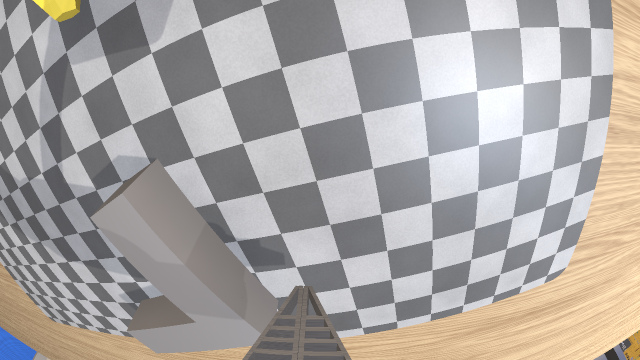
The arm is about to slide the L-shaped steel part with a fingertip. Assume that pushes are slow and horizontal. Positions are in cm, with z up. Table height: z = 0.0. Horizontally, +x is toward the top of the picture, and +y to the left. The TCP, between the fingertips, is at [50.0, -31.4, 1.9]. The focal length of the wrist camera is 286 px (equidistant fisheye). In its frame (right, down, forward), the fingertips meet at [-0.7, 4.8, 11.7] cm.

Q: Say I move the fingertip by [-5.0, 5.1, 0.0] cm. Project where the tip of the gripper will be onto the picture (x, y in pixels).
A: [221, 336]

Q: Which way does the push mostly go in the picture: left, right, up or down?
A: left

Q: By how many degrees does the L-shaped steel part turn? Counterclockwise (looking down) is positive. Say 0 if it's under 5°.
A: -34

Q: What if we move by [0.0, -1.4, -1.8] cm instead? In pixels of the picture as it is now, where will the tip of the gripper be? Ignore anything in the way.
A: [336, 262]

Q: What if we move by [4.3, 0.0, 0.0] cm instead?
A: [299, 211]

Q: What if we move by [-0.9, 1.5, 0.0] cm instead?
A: [271, 301]

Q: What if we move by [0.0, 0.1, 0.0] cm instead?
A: [301, 291]
